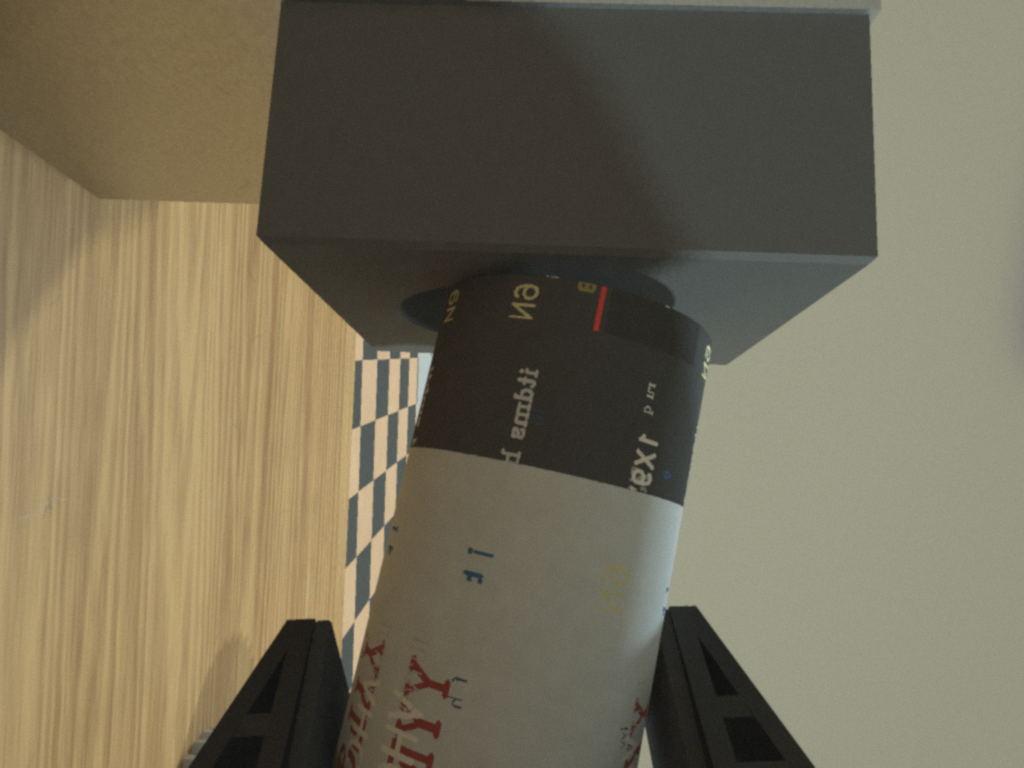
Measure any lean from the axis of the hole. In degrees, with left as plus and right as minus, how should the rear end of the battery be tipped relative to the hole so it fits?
-10°

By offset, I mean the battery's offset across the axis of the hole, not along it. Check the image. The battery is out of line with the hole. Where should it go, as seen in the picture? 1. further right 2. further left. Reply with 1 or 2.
2

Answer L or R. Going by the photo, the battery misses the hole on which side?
R

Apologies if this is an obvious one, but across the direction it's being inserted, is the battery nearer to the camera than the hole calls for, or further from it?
nearer

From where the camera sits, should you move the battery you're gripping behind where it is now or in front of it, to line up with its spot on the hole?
Behind

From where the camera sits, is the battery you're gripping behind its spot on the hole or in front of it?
In front
